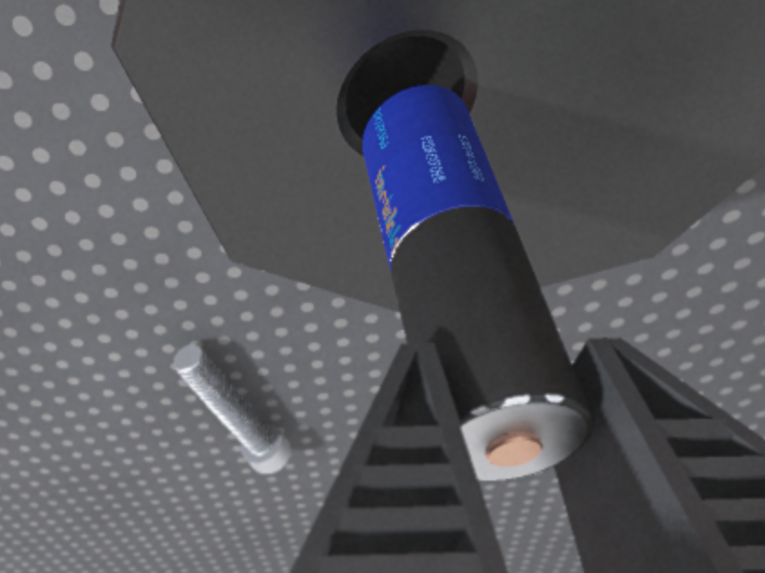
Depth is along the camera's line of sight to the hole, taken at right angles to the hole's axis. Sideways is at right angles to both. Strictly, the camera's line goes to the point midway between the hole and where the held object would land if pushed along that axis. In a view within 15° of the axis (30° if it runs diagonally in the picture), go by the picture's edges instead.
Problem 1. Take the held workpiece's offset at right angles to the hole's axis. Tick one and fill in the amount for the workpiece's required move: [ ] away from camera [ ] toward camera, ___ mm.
Toward camera, 4 mm
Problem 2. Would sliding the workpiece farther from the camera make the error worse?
Yes
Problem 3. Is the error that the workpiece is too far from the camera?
Yes
